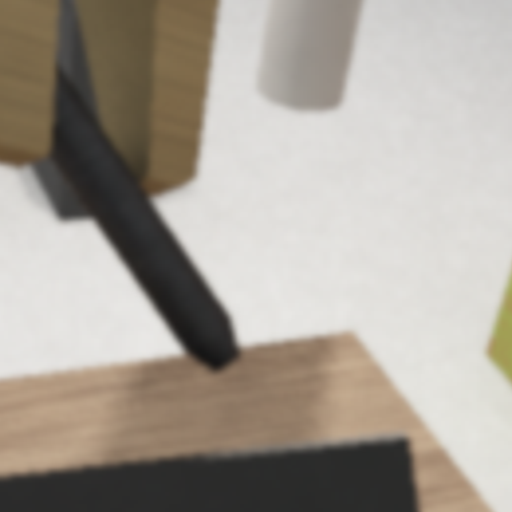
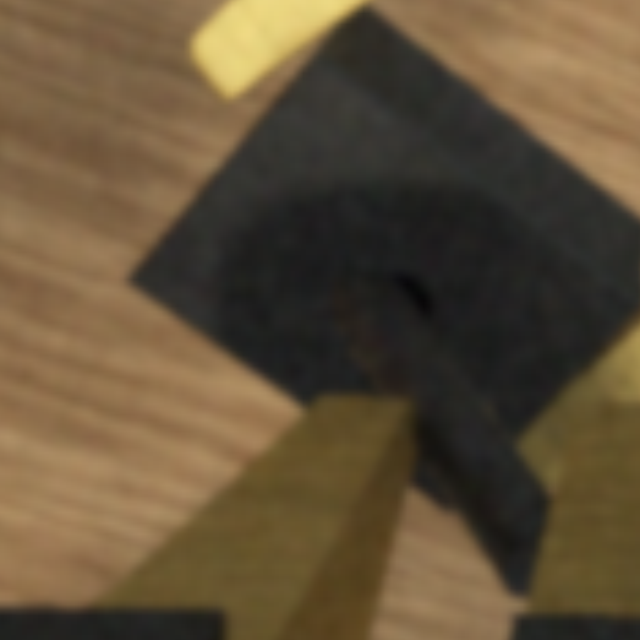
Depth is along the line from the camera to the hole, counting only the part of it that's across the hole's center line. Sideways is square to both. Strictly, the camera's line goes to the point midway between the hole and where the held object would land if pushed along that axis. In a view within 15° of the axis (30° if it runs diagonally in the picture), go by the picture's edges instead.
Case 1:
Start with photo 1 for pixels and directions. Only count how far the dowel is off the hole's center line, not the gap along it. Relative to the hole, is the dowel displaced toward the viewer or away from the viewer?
Toward the viewer
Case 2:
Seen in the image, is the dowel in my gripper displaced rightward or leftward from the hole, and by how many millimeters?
Rightward, 6 mm
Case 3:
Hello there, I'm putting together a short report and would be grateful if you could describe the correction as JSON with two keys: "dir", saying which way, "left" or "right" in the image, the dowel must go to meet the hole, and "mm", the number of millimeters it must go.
{"dir": "left", "mm": 6}
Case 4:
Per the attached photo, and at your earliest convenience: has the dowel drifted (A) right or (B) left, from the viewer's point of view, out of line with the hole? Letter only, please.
A
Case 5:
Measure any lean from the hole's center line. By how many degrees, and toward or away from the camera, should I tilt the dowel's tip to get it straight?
17 degrees, toward the camera.
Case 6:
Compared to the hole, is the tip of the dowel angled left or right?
Right.
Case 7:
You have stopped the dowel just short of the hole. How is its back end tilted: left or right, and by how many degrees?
Left, 29°
